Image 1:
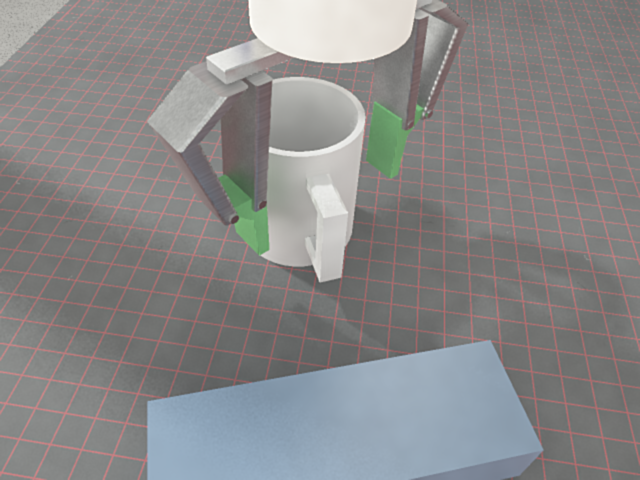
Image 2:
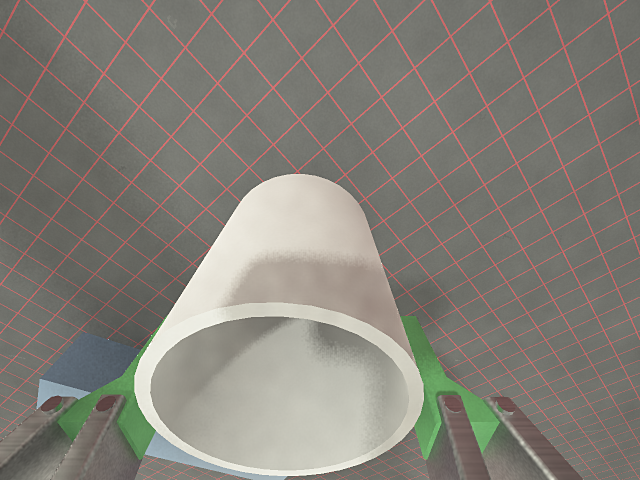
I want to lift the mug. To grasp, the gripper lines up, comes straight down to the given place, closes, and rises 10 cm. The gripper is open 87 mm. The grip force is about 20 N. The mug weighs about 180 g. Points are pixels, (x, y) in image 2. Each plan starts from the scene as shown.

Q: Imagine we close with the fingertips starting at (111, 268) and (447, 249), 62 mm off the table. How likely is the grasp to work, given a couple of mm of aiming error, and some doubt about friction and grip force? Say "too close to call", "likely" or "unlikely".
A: too close to call

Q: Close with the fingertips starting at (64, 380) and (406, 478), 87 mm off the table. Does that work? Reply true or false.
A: false

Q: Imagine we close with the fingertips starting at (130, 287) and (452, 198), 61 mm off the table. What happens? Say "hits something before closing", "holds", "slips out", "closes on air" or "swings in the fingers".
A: slips out
